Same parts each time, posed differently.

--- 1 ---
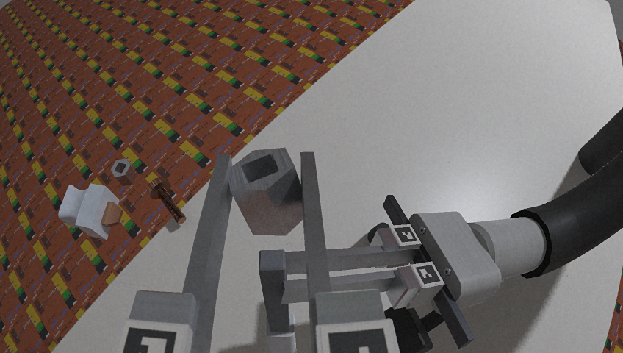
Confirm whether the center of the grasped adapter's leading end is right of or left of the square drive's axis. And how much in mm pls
Right, 4.7 mm
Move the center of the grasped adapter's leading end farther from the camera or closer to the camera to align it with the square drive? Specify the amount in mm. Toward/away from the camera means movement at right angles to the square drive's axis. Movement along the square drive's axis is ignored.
Farther, 3.1 mm
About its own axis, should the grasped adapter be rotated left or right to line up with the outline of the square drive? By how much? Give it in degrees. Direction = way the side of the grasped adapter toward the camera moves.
Left, 14°
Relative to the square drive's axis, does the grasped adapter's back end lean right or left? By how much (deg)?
Left, 14°
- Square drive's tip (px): [271, 258]
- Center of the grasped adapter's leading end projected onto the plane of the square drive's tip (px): [281, 262]
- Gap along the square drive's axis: 33.0 mm

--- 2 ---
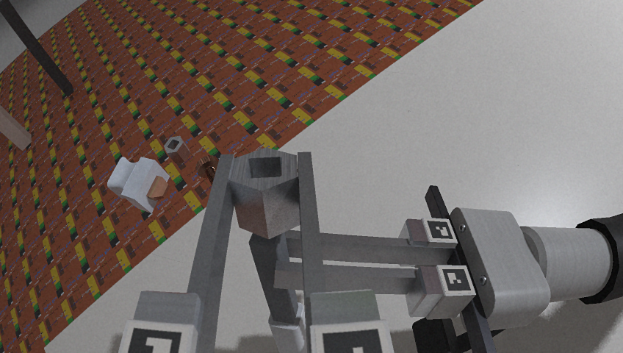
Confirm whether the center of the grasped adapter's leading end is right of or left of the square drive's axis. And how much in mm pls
Right, 3.3 mm
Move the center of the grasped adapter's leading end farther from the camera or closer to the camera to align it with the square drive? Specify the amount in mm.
Closer, 0.3 mm
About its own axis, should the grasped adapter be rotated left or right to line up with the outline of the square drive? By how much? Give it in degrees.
Left, 14°
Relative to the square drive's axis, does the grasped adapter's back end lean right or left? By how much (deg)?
Right, 3°
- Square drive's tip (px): [265, 233]
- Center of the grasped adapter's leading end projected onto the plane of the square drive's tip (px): [273, 231]
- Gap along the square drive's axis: 9.5 mm

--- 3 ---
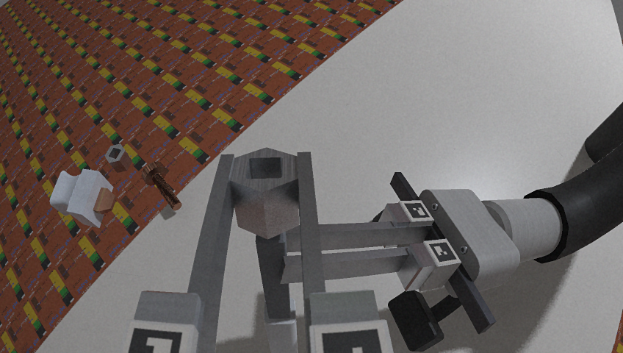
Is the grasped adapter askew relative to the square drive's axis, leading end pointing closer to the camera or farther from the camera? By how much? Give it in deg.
0°
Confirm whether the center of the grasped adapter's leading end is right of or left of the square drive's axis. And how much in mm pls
0.0 mm
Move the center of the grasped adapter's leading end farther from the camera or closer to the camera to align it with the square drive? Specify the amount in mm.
0.0 mm
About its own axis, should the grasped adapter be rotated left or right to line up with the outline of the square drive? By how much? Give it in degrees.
0°
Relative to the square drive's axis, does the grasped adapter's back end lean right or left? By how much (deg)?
0°
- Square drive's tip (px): [270, 230]
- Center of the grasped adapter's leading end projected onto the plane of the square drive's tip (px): [270, 230]
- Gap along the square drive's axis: 9.5 mm

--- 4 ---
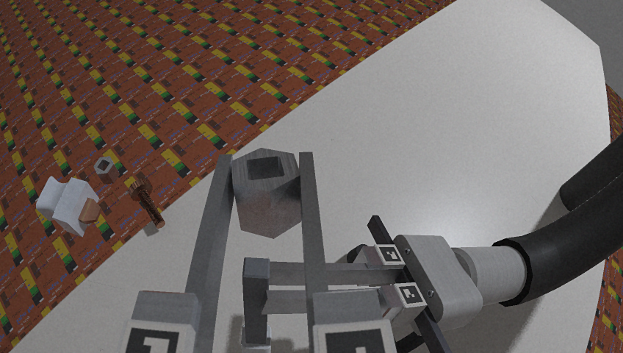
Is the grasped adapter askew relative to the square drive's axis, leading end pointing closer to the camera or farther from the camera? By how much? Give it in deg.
Farther, 3°
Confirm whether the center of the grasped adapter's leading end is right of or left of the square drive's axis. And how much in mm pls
Right, 4.7 mm
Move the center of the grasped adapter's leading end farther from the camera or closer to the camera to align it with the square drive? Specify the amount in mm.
Closer, 0.6 mm
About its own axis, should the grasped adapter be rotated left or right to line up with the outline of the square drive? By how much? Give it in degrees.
Left, 10°
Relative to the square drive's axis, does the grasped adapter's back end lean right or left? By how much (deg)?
Left, 6°
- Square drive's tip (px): [256, 266]
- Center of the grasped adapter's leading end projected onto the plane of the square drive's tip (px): [266, 265]
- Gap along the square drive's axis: 32.4 mm

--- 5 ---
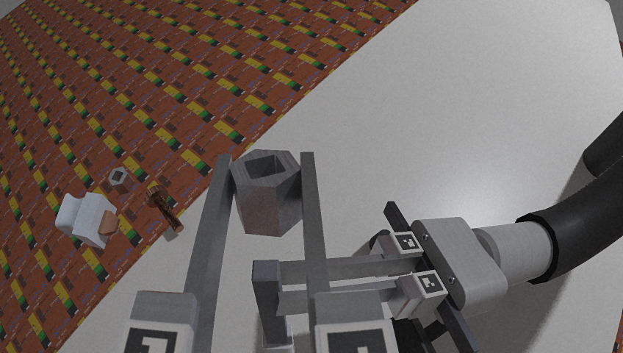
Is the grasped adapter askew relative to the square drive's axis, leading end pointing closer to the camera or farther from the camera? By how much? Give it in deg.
Closer, 2°
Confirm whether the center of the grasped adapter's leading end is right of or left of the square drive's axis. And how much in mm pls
Right, 5.2 mm
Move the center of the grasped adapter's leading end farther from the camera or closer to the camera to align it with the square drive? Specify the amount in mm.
Closer, 3.4 mm
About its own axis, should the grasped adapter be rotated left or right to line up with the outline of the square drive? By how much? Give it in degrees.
Left, 19°
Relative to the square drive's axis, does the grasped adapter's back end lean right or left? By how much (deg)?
Left, 1°
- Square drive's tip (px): [265, 269]
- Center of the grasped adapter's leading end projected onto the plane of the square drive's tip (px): [275, 262]
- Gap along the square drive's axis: 30.0 mm

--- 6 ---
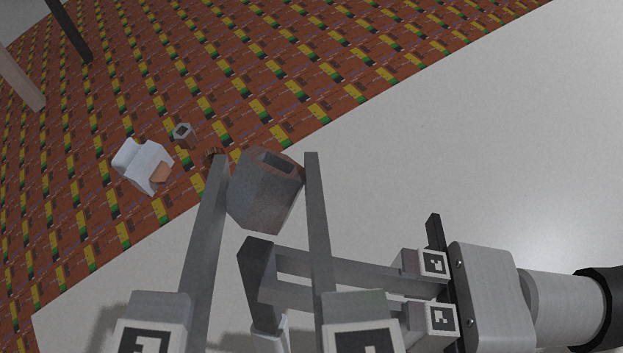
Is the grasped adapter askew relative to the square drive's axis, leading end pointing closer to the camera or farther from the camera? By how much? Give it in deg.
Closer, 11°
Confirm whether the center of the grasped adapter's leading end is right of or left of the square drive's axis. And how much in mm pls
Right, 1.8 mm
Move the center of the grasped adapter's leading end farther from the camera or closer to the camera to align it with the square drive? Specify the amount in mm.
Closer, 3.6 mm
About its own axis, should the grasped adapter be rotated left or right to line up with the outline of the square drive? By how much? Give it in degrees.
Left, 1°
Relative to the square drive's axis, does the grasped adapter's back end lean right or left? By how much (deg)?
Right, 27°
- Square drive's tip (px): [255, 247]
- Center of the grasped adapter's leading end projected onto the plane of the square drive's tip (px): [258, 240]
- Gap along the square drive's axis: 15.6 mm

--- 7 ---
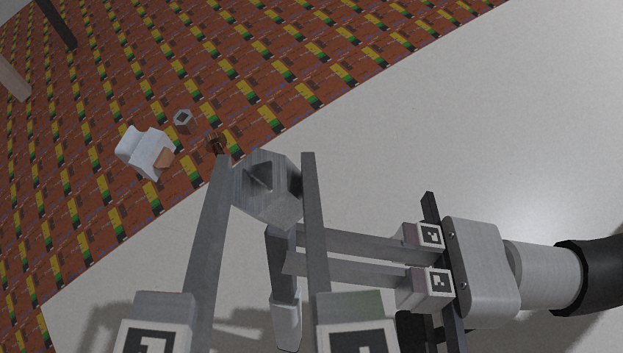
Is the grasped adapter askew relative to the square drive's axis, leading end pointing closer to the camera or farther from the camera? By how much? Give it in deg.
Farther, 22°
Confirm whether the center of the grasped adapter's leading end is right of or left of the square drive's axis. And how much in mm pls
Right, 2.5 mm
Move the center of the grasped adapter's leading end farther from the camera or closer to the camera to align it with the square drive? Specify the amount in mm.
Farther, 3.9 mm
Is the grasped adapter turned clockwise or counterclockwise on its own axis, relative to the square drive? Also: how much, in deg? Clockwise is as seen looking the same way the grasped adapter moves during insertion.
Counterclockwise, 14°
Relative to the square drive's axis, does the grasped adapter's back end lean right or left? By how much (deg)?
Left, 25°
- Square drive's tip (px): [279, 225]
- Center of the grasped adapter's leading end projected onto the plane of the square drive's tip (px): [285, 231]
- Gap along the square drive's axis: 20.9 mm

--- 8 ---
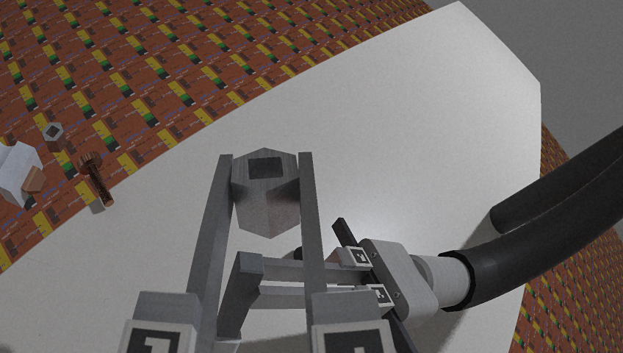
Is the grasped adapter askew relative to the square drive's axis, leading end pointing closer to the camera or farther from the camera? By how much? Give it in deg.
Farther, 8°
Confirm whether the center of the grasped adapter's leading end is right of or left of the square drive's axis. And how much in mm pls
0.0 mm
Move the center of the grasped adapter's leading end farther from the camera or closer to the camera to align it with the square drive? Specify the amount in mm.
0.0 mm
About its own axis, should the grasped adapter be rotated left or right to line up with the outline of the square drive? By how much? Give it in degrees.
Right, 3°
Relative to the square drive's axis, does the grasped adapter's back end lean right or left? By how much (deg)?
Left, 19°
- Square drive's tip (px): [251, 261]
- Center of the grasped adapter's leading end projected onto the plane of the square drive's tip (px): [251, 261]
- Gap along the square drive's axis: 30.5 mm
